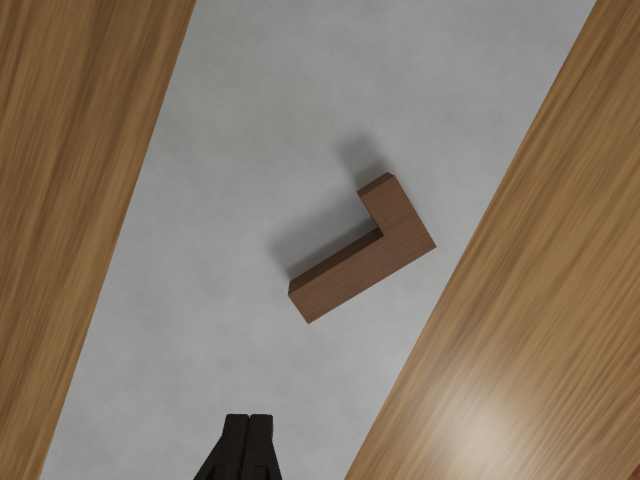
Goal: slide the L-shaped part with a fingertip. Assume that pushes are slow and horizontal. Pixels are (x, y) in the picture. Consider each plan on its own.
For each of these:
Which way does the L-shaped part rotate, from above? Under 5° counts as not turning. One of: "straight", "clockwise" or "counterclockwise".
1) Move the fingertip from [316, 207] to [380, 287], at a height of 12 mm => counterclockwise
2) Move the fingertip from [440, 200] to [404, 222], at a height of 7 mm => straight
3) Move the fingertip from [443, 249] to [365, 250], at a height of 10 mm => counterclockwise
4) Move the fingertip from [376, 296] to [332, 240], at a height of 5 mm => clockwise
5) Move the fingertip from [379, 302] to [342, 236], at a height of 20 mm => clockwise
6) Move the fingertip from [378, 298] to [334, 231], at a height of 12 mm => clockwise
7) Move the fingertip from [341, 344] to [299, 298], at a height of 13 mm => clockwise
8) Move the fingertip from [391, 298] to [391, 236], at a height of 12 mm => counterclockwise
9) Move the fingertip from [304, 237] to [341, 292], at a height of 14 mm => counterclockwise
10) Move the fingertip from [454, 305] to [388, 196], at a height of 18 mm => counterclockwise
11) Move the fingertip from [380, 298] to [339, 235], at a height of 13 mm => clockwise
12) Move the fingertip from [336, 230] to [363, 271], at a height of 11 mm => counterclockwise
